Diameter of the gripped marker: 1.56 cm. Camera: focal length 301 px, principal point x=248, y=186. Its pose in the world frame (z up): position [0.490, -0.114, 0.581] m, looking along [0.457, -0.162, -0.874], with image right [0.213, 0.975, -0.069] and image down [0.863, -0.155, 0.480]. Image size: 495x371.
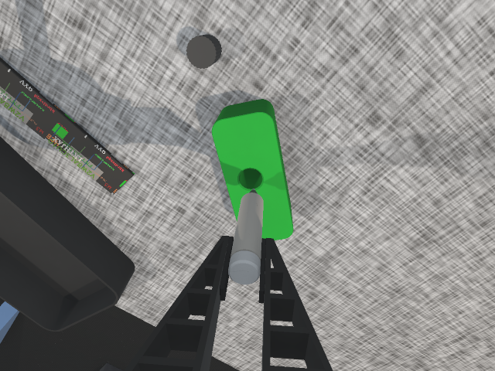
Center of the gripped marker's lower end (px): x=253, y=189
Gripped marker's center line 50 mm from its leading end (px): x=249, y=227
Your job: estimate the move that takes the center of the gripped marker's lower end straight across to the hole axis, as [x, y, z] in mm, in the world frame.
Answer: [-3.2, -2.4, 0.0]
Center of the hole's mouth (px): x=250, y=179
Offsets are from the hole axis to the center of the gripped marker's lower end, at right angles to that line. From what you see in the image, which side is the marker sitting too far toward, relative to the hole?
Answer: The right
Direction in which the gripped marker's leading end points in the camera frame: [0.07, -0.45, 0.89]
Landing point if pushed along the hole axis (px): x=254, y=182
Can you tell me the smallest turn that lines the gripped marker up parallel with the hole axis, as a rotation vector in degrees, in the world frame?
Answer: [1, 2, 0]
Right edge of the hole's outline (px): x=262, y=181
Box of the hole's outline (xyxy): [238, 168, 262, 189]
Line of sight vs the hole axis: 28 degrees
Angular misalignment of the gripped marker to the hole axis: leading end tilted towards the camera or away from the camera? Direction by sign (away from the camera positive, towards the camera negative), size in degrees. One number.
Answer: 2
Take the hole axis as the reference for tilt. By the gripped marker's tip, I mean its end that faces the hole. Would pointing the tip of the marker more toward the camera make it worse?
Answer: No
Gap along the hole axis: 11 mm
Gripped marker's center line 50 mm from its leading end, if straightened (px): x=249, y=230
